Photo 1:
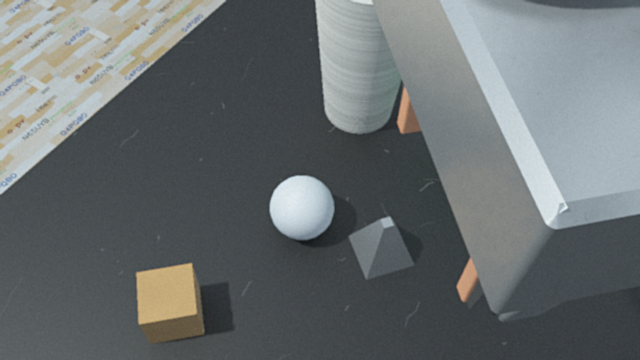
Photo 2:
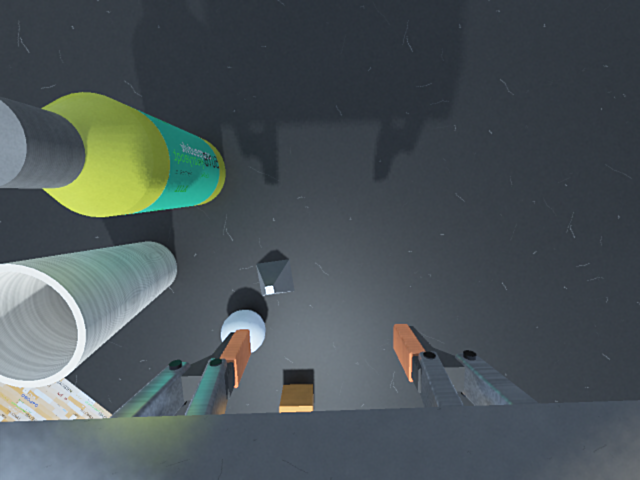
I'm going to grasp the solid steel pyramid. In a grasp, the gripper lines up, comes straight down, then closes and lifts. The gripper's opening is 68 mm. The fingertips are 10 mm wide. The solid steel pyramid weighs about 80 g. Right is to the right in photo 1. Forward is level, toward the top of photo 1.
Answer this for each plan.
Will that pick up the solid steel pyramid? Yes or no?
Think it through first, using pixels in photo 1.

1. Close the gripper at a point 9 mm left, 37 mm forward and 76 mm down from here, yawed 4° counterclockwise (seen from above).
Open fingertips: (368, 165) and (413, 276)
Their height above the table: 35 mm
Way in: clear.
Between the pads: nothing. They close 4 mm short of it.
Answer: No
